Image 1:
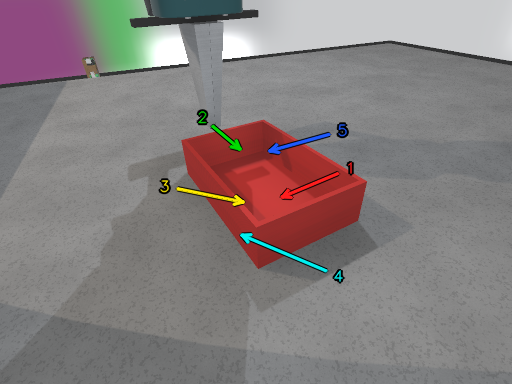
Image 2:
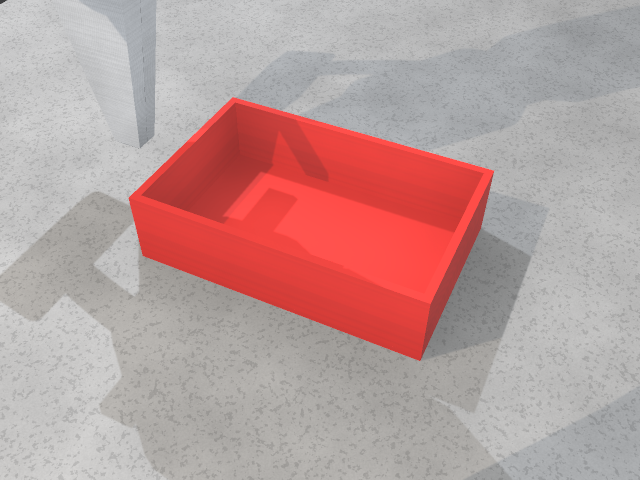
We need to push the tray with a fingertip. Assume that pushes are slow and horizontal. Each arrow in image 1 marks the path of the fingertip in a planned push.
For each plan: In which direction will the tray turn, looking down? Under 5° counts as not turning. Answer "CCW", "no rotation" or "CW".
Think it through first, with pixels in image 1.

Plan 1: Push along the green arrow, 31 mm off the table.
Center of mass: (261, 182)
Path: (212, 126) to (239, 148)
Looking along the push, its line passes 2 mm right of the center of mass.
That leaves almost no lever to turn it.
Answer: no rotation
